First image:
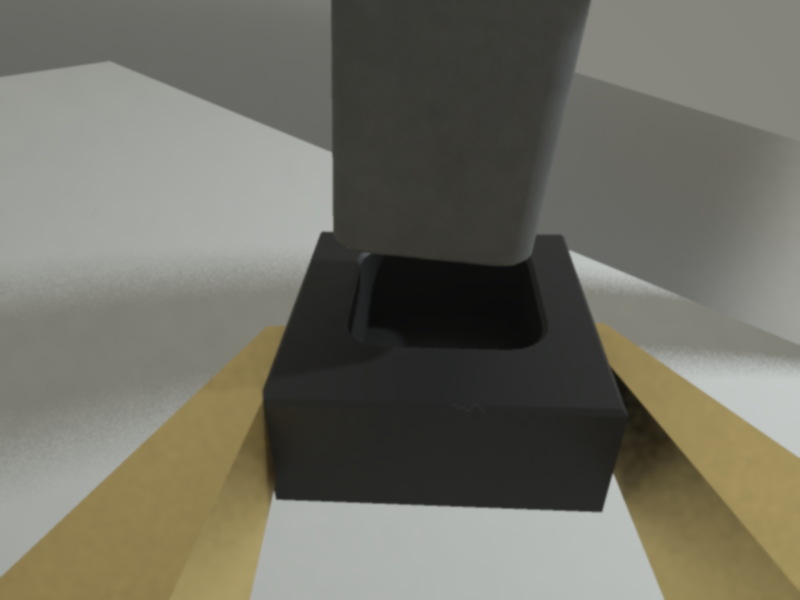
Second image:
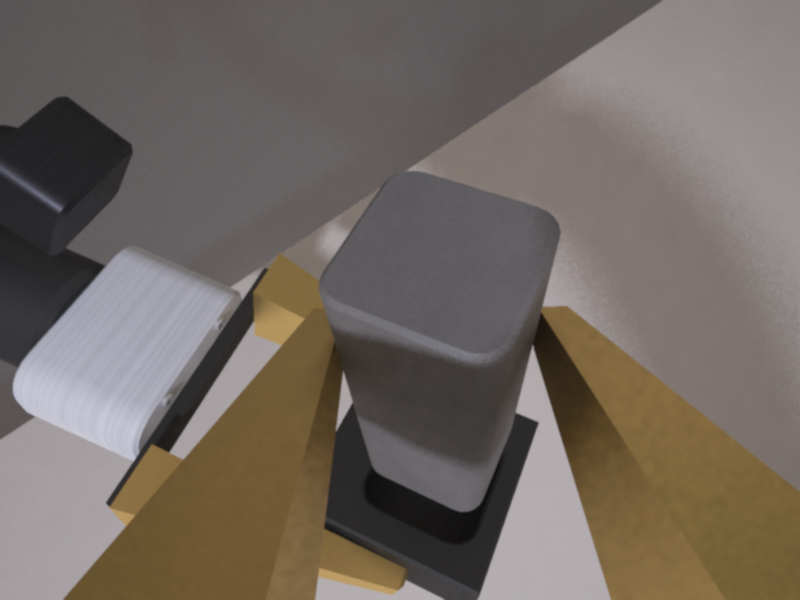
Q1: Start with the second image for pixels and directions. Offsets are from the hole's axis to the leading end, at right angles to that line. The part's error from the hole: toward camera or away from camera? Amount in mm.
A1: Away from camera, 3 mm.
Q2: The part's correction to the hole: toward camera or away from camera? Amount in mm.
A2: Toward camera, 3 mm.
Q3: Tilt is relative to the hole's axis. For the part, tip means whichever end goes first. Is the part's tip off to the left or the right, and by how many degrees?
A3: The right, 5°
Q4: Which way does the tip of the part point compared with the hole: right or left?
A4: Right
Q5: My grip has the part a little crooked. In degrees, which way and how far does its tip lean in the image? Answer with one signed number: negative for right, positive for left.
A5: -5°
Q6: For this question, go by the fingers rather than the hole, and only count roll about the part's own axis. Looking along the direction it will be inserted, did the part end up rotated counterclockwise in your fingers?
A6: No
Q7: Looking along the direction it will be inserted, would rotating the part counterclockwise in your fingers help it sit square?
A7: Yes
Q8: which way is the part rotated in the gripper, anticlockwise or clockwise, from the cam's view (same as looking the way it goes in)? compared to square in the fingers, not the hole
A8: clockwise
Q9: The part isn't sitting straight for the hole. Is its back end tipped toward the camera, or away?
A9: Toward
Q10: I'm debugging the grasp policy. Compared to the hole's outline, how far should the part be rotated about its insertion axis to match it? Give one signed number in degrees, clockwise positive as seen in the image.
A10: -2°
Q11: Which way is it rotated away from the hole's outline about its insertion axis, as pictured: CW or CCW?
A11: CW
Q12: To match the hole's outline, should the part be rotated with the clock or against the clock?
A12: against
